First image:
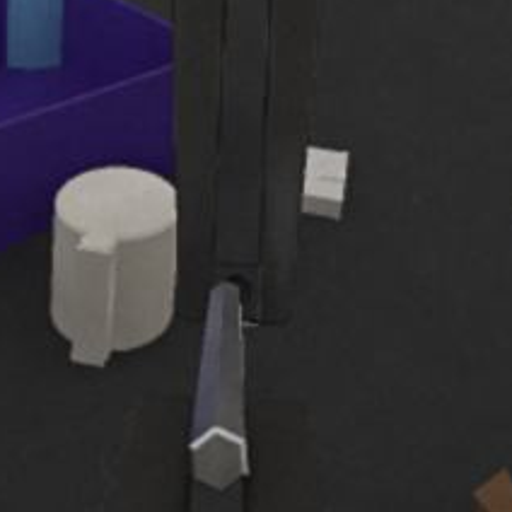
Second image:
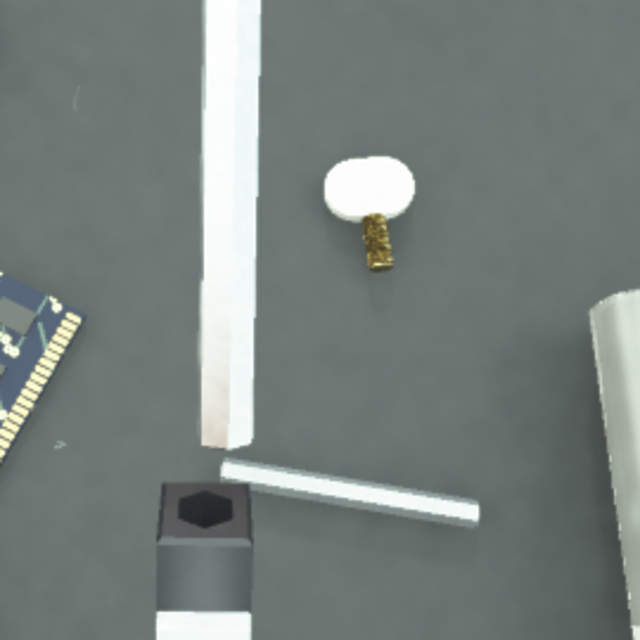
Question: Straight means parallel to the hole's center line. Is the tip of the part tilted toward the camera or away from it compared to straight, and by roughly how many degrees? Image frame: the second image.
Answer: Toward the camera, 12°

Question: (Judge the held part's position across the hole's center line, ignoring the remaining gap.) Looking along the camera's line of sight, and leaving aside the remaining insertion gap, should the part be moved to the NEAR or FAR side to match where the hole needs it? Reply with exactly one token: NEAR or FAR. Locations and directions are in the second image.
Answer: NEAR

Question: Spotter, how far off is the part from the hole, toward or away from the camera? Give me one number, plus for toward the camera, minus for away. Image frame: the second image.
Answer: -1.1 mm

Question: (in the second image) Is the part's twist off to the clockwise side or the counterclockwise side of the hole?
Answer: counterclockwise

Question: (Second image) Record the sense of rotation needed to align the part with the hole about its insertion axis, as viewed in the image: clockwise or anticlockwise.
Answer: clockwise

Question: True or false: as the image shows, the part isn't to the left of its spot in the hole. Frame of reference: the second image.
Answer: True

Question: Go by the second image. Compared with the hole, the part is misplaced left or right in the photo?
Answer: Right
